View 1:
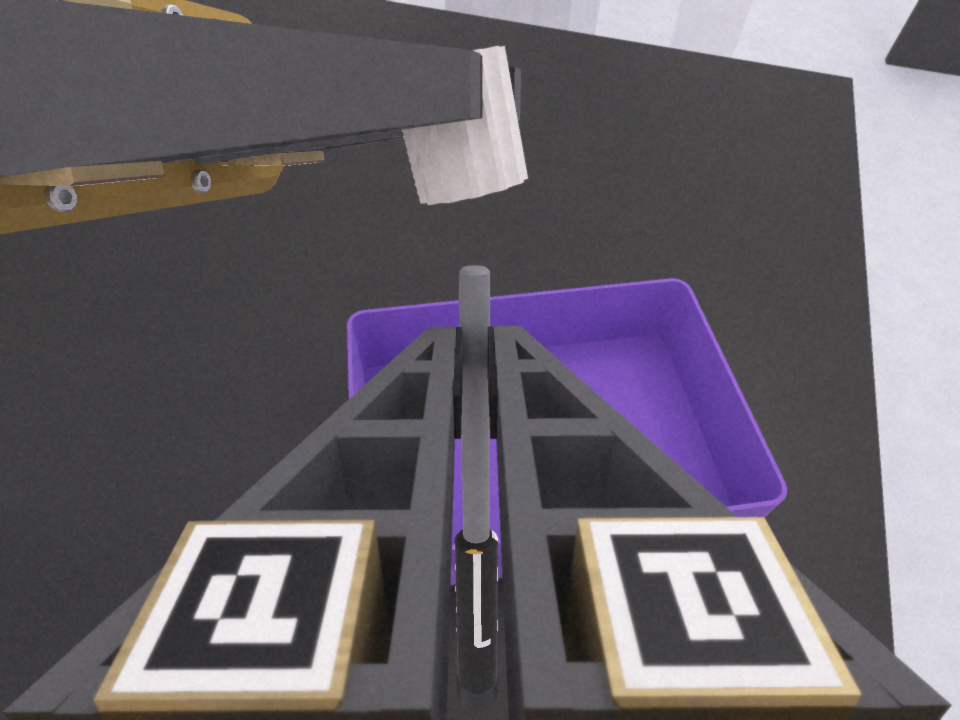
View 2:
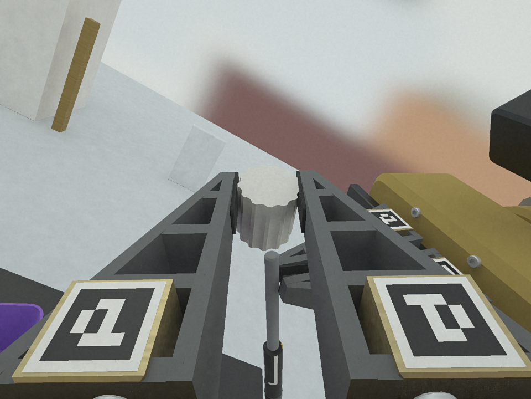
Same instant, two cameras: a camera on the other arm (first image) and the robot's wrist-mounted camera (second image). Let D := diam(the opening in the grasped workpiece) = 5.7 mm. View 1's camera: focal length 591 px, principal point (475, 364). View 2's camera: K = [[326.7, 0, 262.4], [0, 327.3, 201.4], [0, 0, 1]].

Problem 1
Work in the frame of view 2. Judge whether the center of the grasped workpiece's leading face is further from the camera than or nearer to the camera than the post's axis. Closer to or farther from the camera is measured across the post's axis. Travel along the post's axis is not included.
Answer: nearer
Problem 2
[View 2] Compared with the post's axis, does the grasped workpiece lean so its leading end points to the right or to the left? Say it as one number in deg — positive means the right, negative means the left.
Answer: -5.9
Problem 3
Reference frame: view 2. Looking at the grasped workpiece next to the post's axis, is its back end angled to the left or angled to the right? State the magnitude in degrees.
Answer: 5.9° right
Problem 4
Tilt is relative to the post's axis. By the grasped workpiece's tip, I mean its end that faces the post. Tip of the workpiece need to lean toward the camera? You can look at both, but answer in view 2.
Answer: Yes
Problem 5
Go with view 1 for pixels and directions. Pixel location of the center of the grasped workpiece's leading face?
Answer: (473, 189)
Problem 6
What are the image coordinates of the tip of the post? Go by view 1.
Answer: (474, 267)
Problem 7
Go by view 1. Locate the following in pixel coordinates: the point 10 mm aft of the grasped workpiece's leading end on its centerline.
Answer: (460, 126)
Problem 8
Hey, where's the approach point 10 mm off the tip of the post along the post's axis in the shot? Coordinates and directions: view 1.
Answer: (473, 207)
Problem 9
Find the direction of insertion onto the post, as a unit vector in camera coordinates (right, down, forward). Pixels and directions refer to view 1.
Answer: [0.01, 0.93, 0.37]
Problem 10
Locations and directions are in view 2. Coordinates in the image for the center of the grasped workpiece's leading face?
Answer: (263, 228)
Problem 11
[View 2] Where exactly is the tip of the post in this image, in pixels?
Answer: (271, 254)
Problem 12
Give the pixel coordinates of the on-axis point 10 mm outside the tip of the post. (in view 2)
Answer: (271, 232)
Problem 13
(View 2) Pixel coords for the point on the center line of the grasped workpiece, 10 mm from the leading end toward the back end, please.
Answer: (266, 207)
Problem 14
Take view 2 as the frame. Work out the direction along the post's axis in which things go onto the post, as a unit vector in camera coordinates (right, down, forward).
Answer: [0.02, 0.83, 0.56]
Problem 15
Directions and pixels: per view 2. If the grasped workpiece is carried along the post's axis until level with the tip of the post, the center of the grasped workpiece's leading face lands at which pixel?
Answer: (264, 256)
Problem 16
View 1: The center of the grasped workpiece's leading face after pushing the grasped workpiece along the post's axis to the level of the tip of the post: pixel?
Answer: (474, 264)
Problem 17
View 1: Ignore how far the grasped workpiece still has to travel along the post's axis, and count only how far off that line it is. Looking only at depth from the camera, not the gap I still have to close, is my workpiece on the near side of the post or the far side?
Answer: It's on the far side.
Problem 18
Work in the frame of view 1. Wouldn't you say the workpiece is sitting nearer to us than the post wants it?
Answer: No
